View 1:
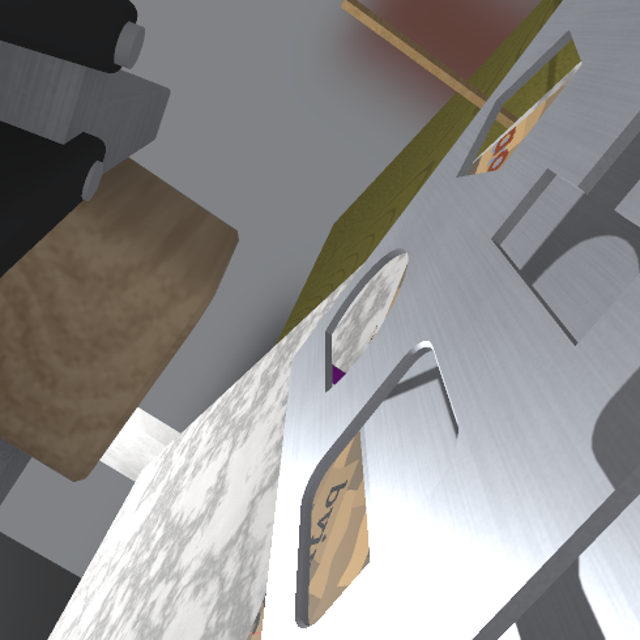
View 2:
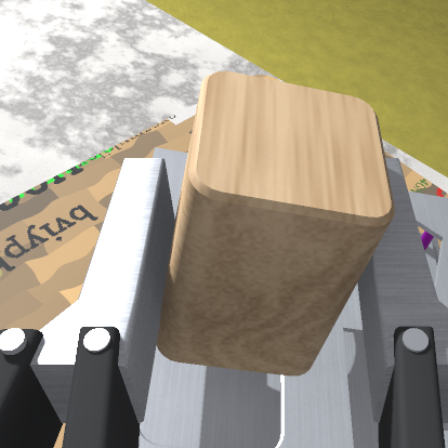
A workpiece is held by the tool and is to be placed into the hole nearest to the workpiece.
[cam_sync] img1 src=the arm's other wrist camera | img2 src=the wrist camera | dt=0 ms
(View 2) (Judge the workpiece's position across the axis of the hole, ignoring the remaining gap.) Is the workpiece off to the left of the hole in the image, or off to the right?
It's off to the left.
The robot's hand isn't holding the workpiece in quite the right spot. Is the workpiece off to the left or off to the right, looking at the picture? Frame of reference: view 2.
It's off to the left.
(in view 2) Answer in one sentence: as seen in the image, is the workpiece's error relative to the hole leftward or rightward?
Its error is leftward.
